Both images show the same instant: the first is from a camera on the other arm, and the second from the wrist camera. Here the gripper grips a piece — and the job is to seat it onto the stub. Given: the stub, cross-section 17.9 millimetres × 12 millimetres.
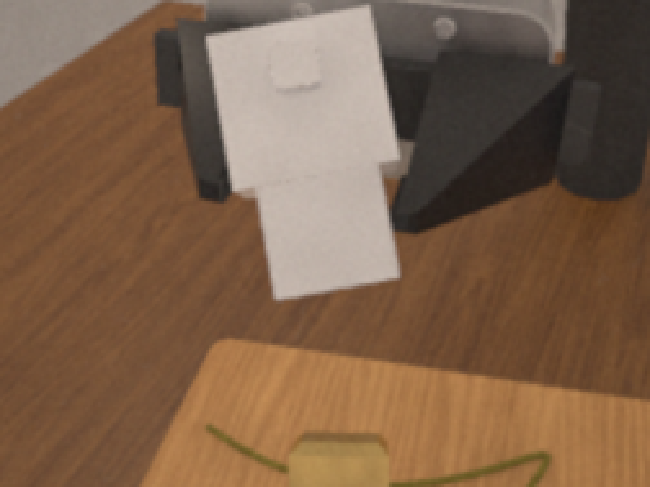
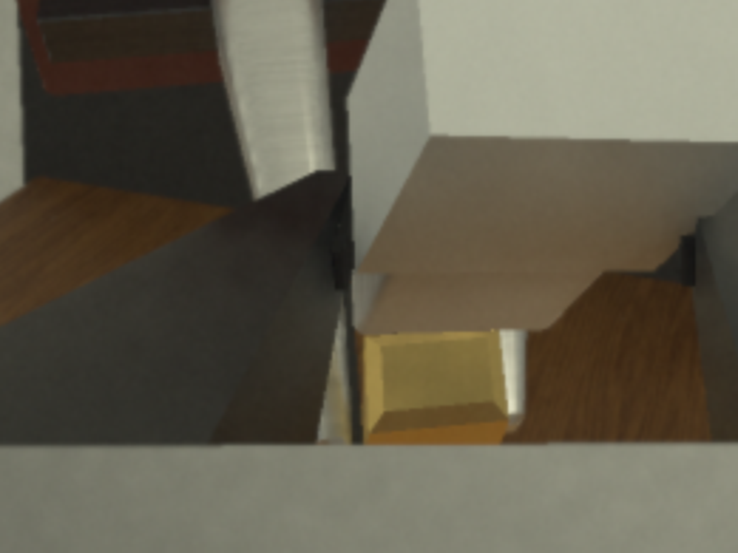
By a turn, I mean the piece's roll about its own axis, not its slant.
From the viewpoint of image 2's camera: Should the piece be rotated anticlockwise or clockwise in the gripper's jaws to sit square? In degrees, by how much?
clockwise, 8 degrees
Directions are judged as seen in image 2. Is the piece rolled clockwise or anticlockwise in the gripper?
anticlockwise
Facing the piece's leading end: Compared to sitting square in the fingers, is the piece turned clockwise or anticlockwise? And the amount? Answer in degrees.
clockwise, 8 degrees
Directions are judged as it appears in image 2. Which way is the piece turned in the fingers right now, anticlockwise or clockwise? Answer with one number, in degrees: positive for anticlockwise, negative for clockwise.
8
